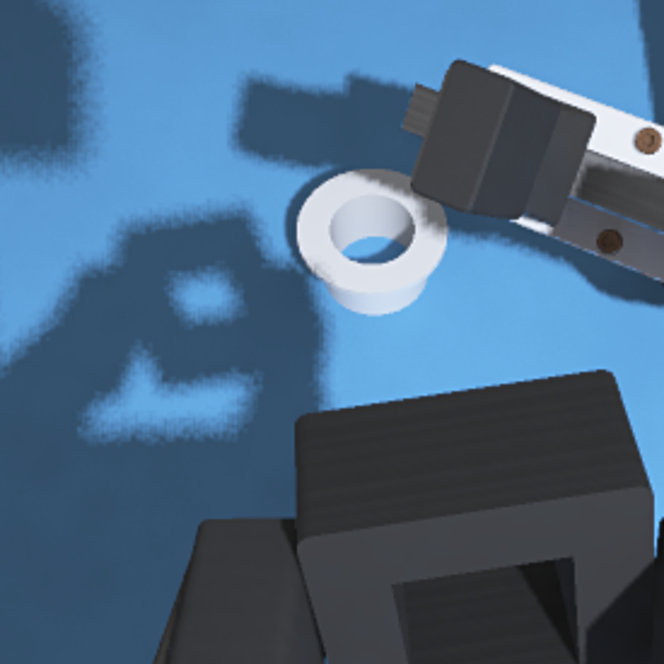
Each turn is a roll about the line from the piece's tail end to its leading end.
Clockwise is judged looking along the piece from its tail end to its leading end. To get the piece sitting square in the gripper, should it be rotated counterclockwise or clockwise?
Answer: Clockwise
